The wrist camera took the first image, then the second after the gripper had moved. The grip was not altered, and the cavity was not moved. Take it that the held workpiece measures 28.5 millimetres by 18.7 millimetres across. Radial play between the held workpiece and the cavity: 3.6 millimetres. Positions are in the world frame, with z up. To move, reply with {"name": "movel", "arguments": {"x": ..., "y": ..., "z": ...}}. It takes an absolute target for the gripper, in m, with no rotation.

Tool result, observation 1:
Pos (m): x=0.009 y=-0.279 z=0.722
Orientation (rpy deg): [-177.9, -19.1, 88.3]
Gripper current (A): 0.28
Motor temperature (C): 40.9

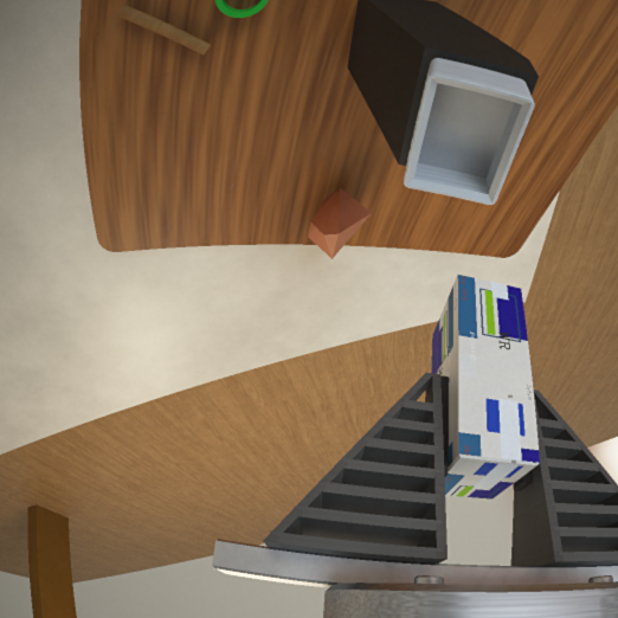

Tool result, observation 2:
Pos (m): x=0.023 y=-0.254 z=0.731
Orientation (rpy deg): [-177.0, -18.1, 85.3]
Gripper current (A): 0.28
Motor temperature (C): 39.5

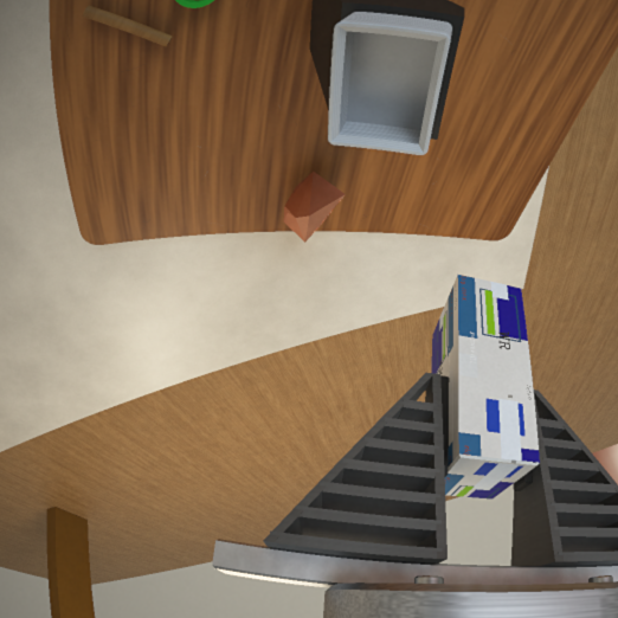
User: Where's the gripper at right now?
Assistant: x=0.023 y=-0.254 z=0.731
